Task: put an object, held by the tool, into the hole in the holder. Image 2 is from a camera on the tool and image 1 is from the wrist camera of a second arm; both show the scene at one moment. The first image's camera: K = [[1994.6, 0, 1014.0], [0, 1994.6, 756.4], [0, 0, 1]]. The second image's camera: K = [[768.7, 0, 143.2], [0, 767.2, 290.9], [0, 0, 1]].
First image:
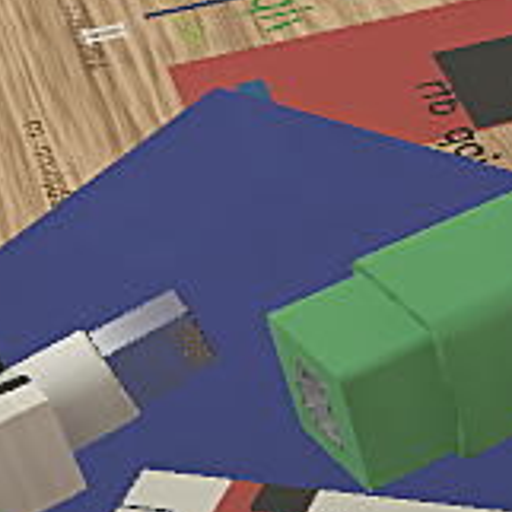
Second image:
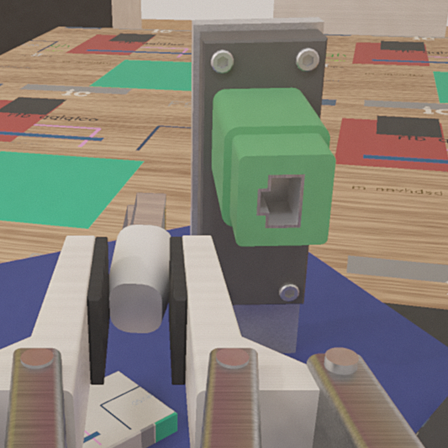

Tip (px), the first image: (197, 326)
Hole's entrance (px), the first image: (319, 404)
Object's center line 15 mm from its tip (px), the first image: (112, 372)
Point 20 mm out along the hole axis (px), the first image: (199, 461)
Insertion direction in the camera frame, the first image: [0.74, -0.50, 0.45]
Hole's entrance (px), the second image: (284, 201)
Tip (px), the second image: (151, 214)
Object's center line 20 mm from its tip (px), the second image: (143, 265)
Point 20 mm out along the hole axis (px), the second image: (299, 237)
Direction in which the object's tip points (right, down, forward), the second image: [0.10, -0.62, 0.78]
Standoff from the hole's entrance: 4 mm
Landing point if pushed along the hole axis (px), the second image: (151, 206)
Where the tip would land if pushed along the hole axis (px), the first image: (222, 315)

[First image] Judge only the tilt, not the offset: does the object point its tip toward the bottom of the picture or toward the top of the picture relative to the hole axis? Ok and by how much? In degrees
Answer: 4 deg up

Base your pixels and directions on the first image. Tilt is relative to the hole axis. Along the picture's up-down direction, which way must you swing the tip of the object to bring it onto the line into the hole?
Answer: Downward

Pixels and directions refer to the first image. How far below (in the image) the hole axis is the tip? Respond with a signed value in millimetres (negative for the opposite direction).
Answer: -18

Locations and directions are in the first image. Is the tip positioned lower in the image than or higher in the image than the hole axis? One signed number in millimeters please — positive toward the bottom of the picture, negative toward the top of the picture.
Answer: -18

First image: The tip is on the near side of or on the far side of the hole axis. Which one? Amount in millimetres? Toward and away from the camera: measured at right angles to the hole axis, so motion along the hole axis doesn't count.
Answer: 25 mm to the far side

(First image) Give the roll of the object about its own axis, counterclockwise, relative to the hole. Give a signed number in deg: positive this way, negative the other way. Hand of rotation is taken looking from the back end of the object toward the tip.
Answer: -1

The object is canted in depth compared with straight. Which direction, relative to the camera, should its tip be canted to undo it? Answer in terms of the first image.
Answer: Away from the camera

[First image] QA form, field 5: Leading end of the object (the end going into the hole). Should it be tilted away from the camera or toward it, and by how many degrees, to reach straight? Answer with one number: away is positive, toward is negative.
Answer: 10°

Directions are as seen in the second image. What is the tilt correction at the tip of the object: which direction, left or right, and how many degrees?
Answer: Left, 8°

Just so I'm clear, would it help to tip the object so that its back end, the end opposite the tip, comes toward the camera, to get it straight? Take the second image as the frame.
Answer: Yes

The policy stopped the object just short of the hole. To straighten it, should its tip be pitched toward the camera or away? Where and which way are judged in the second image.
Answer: Its tip should be pitched away from the camera.
